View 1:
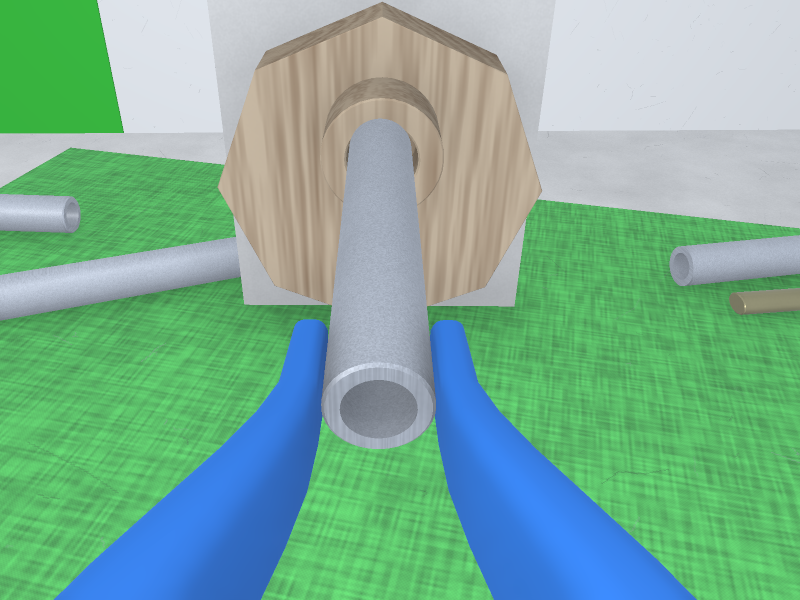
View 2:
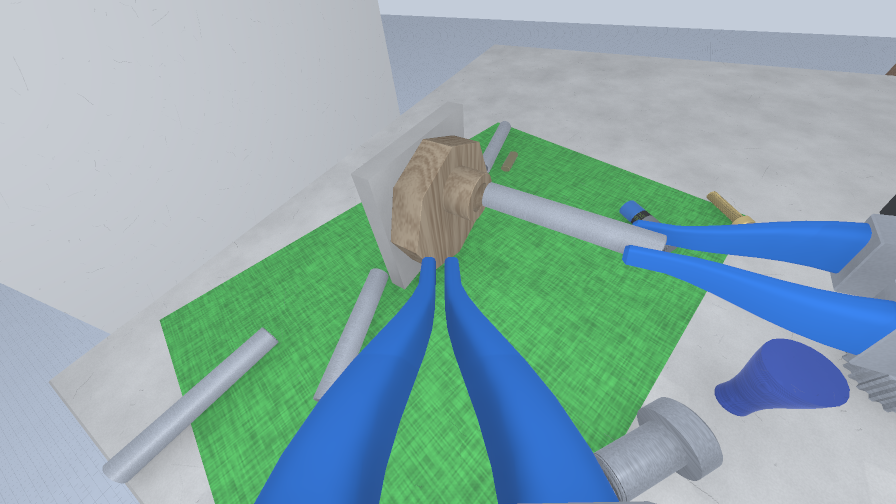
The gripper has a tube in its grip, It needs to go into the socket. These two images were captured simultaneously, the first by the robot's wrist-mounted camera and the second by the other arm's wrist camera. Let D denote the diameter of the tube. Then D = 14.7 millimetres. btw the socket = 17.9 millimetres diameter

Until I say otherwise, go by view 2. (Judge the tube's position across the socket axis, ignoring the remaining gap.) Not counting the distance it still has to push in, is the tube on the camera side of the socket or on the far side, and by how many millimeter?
On the camera side, 4 mm.
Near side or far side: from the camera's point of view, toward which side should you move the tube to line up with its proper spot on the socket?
Far side
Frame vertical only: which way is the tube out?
Toward the top
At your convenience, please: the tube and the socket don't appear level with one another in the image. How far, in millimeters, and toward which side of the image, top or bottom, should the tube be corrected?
Toward the bottom, 3 mm
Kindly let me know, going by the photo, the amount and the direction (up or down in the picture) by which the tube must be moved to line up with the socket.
Down, 3 mm
